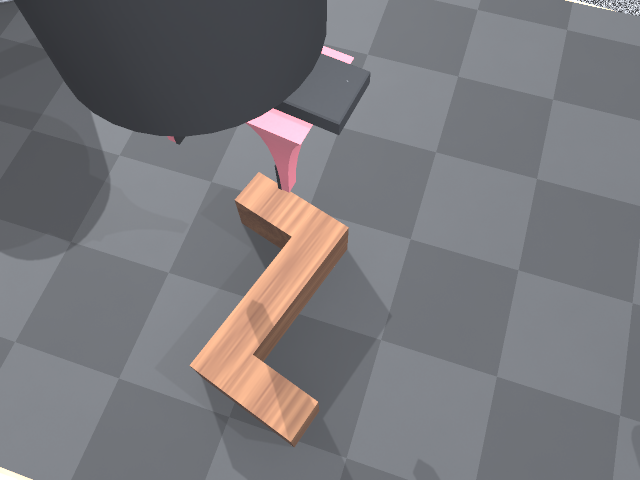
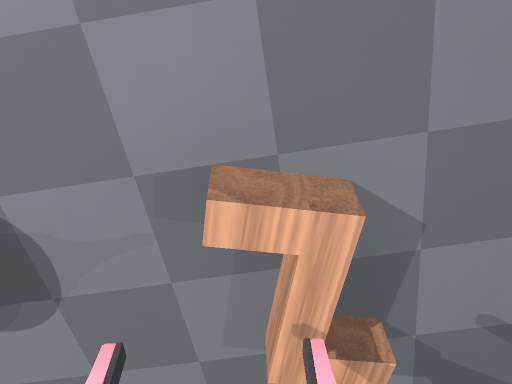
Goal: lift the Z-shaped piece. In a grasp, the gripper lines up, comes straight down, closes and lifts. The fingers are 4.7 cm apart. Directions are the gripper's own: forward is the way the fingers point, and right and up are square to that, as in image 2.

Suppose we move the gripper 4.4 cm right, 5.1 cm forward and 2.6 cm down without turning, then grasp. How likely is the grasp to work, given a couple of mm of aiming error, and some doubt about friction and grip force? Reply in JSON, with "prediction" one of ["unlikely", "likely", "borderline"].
{"prediction": "likely"}

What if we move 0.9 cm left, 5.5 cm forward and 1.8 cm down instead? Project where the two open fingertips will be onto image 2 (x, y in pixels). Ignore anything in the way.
[143, 263] and [261, 260]

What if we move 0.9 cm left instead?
[92, 349] and [270, 345]

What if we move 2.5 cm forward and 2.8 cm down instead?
[156, 340] and [290, 337]

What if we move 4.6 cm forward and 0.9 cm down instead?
[159, 260] and [286, 258]

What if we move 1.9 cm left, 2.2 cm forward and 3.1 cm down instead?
[99, 356] and [235, 353]

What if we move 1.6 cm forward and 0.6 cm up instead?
[134, 289] and [296, 286]
